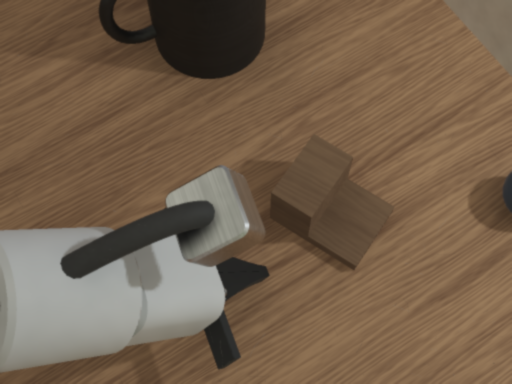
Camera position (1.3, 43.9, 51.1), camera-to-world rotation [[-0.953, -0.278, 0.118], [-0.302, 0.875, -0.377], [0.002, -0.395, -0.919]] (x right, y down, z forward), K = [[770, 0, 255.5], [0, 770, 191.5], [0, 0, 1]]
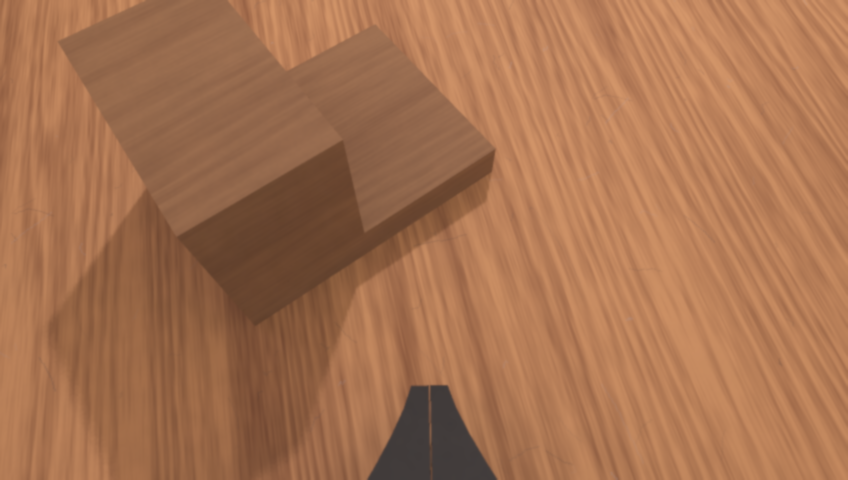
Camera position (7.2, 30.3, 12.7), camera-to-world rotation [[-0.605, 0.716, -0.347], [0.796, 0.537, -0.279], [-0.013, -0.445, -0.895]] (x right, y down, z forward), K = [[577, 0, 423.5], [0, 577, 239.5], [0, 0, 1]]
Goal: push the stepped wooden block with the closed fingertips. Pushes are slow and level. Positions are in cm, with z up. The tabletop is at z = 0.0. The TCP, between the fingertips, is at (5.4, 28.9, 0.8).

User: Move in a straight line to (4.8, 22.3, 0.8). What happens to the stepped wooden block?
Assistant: It slides, and turns clockwise by about 30° (seen from above).
